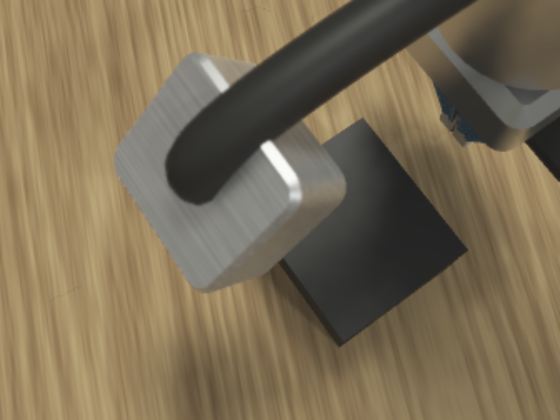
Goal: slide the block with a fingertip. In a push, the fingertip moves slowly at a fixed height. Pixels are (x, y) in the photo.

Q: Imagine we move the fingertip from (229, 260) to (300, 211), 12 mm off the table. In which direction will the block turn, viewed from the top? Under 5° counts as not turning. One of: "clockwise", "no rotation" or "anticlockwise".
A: clockwise
